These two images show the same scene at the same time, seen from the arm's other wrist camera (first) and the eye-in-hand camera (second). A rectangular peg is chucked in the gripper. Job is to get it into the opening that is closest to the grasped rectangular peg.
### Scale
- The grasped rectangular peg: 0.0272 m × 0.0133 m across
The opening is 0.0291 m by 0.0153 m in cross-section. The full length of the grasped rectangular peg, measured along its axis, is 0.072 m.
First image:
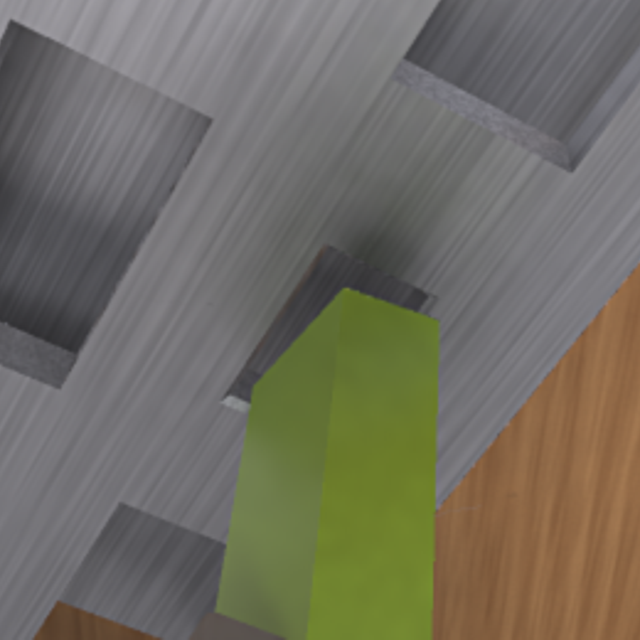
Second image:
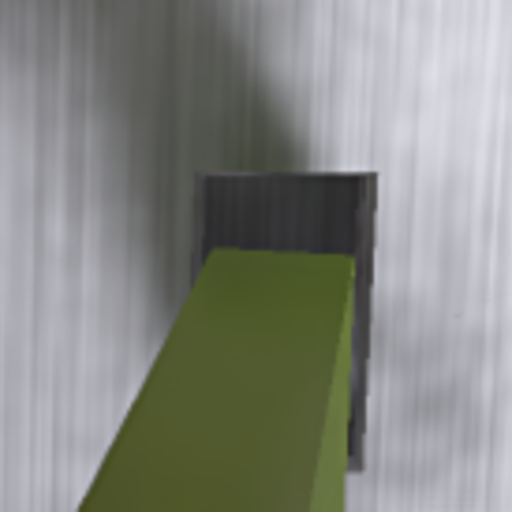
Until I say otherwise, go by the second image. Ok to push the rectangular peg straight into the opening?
Not yet. Tilt the rectangular peg's rear end 7 deg right and 17 deg to the far side, pivoting on its tip. Shift the rectangular peg 5 mm to the near side. Then push it straight in.
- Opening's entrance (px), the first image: [326, 351]
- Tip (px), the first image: [342, 350]
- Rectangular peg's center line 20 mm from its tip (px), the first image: [327, 505]
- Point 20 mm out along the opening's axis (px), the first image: [309, 468]
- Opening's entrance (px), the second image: [280, 324]
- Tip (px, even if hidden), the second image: [277, 403]
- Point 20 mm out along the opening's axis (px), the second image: [288, 469]
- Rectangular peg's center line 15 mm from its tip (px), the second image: [259, 469]
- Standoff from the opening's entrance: 5 mm
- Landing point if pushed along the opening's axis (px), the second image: [275, 372]
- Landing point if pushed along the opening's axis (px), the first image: [345, 327]
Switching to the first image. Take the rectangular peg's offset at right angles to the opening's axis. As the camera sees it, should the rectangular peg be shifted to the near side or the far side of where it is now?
the far side
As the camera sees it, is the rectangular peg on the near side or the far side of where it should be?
the near side
